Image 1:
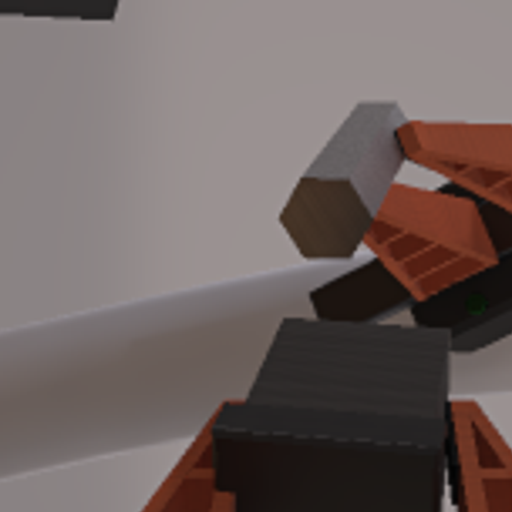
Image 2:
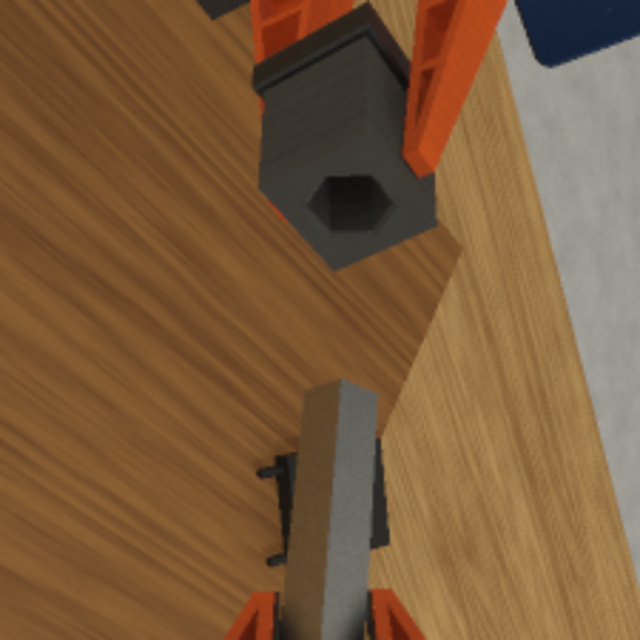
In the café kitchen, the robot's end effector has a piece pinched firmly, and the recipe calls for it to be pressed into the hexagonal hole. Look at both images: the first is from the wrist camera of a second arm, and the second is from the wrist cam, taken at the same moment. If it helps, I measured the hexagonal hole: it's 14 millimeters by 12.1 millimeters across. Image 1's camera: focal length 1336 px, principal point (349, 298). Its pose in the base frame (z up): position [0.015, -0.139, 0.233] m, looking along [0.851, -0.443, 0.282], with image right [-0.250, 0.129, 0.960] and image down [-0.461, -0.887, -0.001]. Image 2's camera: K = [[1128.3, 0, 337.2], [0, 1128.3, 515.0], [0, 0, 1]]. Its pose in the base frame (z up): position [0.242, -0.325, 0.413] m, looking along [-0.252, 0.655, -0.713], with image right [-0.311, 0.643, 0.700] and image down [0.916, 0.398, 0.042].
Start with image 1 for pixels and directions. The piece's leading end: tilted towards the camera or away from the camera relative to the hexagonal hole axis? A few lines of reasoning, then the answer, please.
Leading end at (325, 218)
50 mm back along its center line: (374, 141)
If it were straight, that would be at (375, 112)
The difference has a component of 26.2 px away from the camera
At about 5.44 px/mm, that's 26.2 / 5.44 = 4.8 mm
Its rear end leans asin(4.8 / 50) = 6° that way, so its leading end points towards the camera
Answer: towards
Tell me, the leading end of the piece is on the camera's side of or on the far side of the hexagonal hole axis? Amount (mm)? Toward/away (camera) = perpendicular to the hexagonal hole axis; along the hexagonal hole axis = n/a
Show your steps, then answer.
Image 1: leading end at (325, 218), hexagonal hole at (366, 403)
Image 2: leading end at (340, 406), hexagonal hole at (349, 207)
Let g be the gap along the axis, d the offset away from image 1's camera, and s the offset to the right in image 1
s ≈ -13.4 mm
In image 1 it looks 23.3 mm out along the axis: 0.51 g - 0.86 d - 0.07 s = 23.3
In image 2 it looks -1.4 mm across the axis (right is positive): -0.77 d + 0.64 s = -1.4
Solving: g = 28.1 mm, d = -9.3 mm
Answer: camera's side, 9.3 mm
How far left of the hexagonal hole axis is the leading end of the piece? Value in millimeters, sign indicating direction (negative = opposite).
+13.4
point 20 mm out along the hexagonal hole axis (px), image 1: (387, 332)
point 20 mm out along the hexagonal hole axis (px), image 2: (349, 301)
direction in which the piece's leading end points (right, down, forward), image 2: [0.06, -0.81, 0.59]
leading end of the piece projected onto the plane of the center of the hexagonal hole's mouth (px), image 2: (341, 277)
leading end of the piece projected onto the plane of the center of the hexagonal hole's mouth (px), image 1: (286, 303)
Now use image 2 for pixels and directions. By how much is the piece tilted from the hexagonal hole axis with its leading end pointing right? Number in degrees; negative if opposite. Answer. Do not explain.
+3
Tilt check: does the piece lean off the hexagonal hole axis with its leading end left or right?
right
